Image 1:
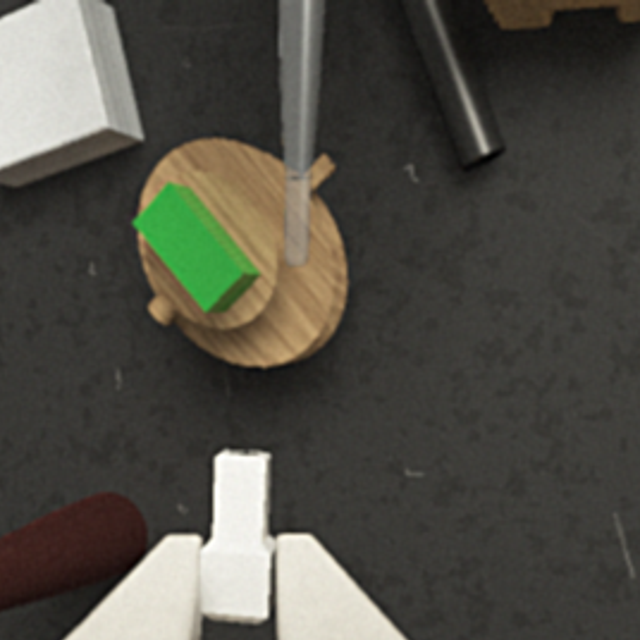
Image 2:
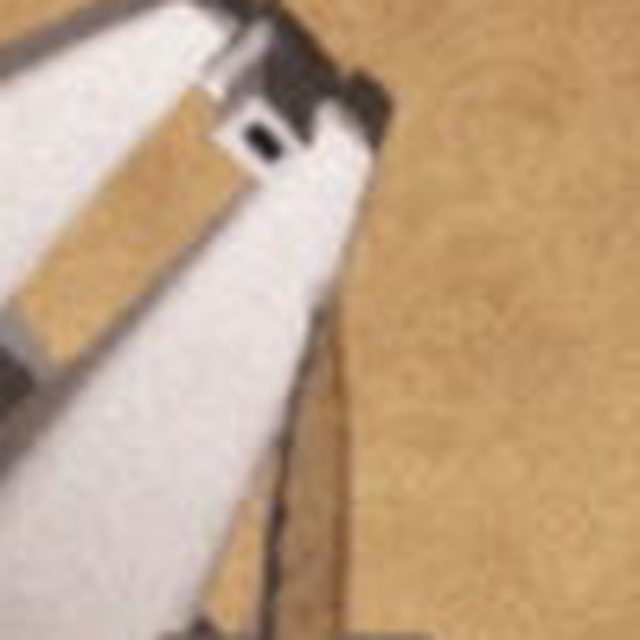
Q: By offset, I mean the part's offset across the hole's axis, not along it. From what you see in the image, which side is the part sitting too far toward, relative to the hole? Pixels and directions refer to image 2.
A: The right
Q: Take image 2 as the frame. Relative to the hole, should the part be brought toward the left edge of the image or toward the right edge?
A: It should be brought toward the left edge.
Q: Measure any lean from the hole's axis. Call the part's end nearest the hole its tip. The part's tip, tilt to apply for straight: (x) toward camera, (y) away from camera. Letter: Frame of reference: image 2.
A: x
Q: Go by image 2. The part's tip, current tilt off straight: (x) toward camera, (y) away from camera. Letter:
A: y
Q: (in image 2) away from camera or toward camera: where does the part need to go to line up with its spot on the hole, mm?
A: toward camera, 2 mm
